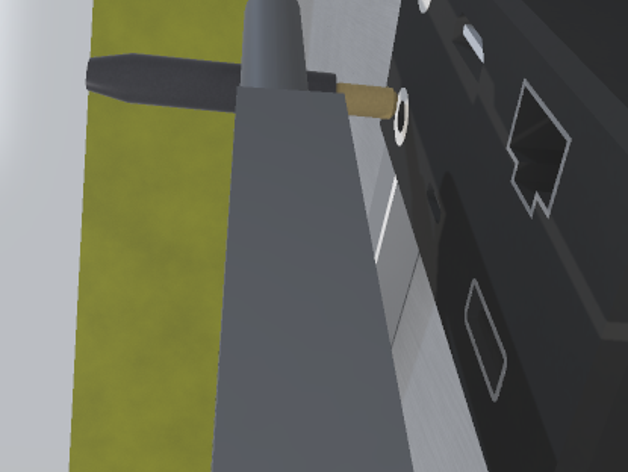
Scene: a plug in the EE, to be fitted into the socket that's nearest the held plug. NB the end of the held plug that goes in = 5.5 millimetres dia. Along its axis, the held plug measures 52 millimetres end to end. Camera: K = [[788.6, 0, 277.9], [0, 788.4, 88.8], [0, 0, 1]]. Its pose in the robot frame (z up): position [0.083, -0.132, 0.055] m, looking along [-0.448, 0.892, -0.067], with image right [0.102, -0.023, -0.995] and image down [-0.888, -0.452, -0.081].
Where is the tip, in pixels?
x=394, y=103
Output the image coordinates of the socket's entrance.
x=401, y=116
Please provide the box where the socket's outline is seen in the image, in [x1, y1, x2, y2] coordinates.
[397, 100, 405, 132]
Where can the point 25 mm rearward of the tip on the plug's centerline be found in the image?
x=251, y=89
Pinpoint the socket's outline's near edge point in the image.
x=405, y=116
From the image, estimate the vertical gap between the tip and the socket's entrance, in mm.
2 mm
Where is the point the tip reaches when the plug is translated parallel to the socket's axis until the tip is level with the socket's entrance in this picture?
x=403, y=104
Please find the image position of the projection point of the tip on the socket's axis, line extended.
x=392, y=115
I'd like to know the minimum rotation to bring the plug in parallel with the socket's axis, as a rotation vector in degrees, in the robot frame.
[0, -1, 0]
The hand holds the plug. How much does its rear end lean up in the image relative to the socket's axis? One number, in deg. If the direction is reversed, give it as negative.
1.0
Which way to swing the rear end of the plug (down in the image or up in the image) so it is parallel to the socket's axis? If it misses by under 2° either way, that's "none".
none
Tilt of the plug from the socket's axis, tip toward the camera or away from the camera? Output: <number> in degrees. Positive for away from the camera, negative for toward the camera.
0.9
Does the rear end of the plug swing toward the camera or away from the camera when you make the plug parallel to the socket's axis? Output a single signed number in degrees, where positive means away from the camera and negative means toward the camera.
0.9
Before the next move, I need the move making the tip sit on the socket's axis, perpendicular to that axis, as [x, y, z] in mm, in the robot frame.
[-2.3, -0.1, 0.0]
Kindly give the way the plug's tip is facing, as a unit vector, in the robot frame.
[-0.02, 0.01, -1.00]
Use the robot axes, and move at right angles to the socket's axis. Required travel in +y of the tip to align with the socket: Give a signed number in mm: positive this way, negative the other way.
0
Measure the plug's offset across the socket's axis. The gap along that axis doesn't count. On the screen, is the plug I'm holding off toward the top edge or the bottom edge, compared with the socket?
top
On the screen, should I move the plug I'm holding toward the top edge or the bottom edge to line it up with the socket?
bottom
